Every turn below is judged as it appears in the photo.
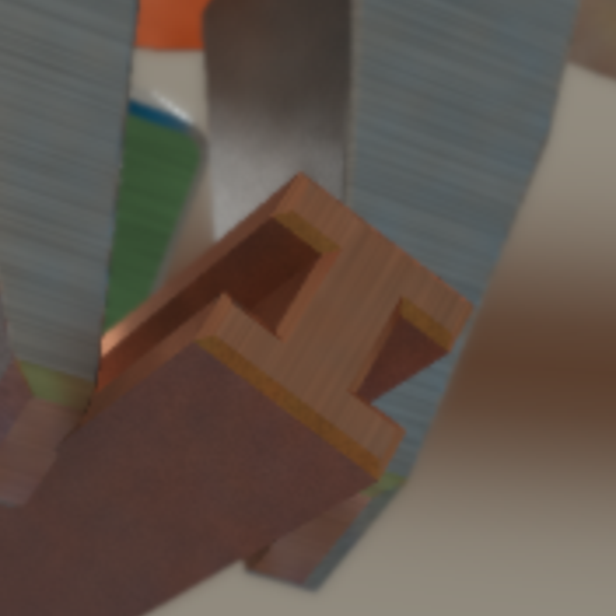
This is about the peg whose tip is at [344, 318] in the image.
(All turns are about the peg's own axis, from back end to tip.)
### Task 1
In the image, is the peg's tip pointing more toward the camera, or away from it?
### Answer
Toward

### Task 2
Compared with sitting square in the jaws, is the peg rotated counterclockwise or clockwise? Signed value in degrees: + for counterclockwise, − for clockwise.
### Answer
-21.0

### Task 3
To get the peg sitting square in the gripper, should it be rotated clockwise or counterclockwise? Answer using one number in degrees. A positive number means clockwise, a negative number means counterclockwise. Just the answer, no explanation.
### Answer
-21.0
